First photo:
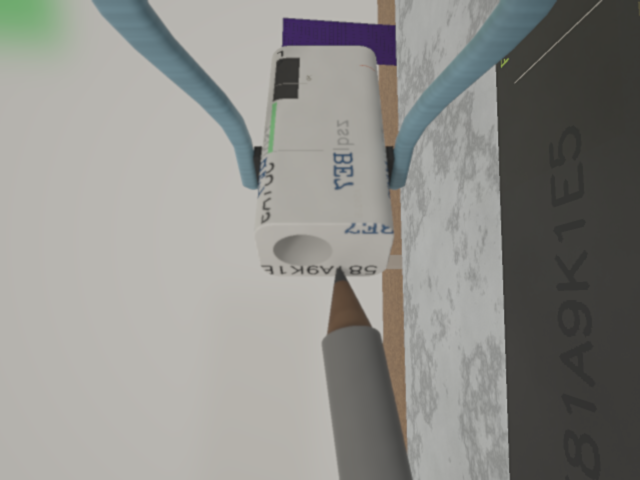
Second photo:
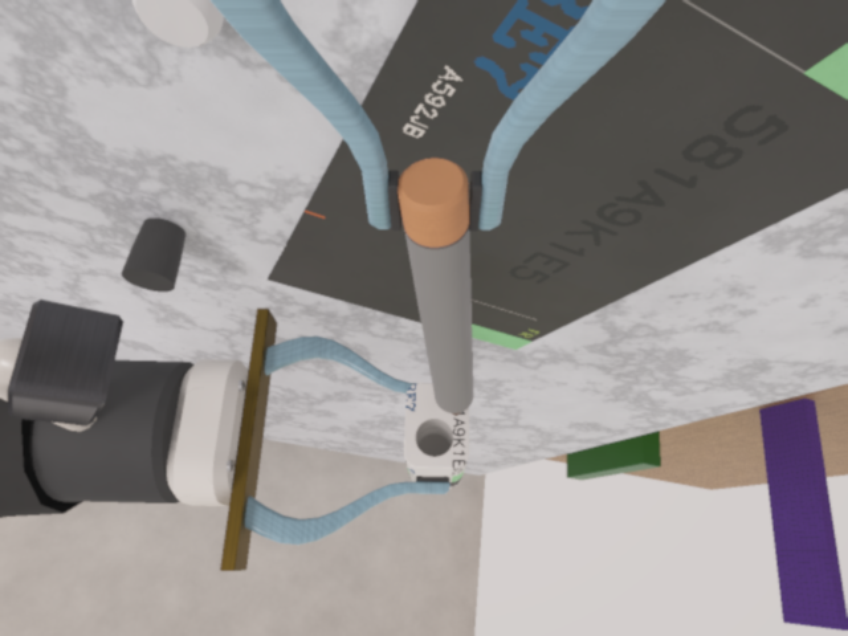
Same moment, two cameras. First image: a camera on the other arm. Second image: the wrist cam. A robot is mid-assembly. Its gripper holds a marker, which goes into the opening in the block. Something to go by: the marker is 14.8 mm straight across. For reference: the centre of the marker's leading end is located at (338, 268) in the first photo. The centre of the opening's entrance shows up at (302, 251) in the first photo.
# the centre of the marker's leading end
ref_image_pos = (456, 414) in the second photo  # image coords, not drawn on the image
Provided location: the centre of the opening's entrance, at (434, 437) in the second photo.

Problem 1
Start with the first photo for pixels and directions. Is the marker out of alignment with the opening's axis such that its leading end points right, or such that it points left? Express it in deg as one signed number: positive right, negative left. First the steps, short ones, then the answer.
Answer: Leading end at (338, 268)
50 mm back along its center line: (373, 467)
If it were straight, that would be at (342, 472)
The difference has a component of 29.6 px right
At about 4.76 px/mm, that's 29.6 / 4.76 = 6.2 mm
Its rear end leans asin(6.2 / 50) = 7° that way, so its leading end points left
Answer: -7

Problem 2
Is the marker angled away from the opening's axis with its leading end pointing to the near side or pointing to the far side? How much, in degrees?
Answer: 4° to the far side

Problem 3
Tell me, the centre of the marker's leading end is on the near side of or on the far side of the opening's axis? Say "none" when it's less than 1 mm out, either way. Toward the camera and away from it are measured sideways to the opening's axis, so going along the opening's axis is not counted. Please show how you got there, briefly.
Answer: Leading end at (338, 268), opening at (302, 251)
Gap along the axis ≈ 0.3 mm
Pushed straight in, it lands at (338, 267)
Its miss has a component of 16.6 px to the far side
Scale that way ≈ 1.93 px/mm
Offset = 16.6 / 1.93 = 8.6 mm
Answer: far side
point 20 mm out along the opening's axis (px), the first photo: (300, 323)
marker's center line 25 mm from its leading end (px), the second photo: (453, 391)
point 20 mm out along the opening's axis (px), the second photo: (434, 427)
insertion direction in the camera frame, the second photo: [0.00, 0.38, 0.93]
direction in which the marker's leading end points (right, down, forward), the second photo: [0.08, 0.49, 0.87]
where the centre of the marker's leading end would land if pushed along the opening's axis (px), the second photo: (456, 414)

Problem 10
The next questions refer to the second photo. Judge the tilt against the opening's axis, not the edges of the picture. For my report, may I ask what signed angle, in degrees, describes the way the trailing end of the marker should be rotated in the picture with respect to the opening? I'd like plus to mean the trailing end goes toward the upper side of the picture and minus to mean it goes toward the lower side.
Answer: -7°

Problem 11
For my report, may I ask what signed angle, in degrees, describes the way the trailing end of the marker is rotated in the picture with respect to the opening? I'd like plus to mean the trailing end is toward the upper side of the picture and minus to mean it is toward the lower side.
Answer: +7°
